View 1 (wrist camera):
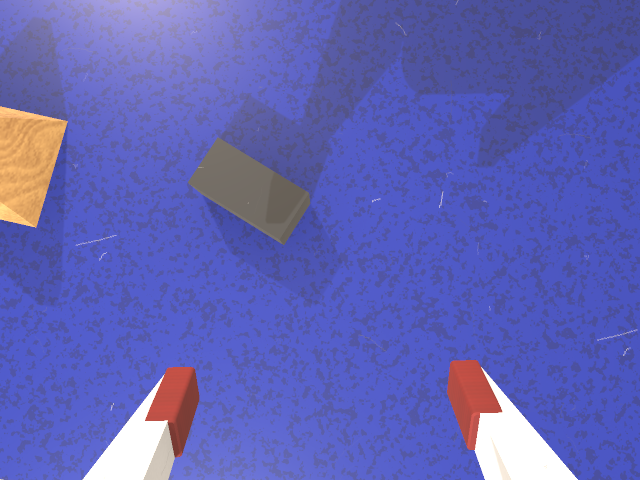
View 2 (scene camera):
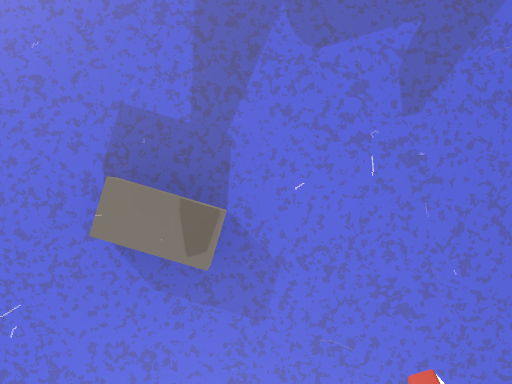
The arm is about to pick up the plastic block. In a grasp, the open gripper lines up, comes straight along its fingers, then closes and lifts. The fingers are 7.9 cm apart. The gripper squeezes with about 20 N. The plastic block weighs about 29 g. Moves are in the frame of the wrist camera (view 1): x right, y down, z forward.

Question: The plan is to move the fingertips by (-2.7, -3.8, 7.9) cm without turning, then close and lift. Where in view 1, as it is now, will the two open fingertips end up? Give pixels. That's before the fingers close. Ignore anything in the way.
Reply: (183, 254) and (346, 250)

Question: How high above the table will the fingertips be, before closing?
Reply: 1.0 cm

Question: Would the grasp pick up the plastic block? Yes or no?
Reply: No

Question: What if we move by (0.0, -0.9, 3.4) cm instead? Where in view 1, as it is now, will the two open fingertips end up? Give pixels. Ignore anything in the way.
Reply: (220, 332) and (424, 327)

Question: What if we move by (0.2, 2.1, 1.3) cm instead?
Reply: (213, 432) and (443, 426)

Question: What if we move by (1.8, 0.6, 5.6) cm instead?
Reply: (272, 358) and (453, 353)

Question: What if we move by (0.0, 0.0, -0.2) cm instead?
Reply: (196, 385) and (449, 378)

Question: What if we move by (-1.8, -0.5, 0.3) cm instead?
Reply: (145, 365) and (391, 360)
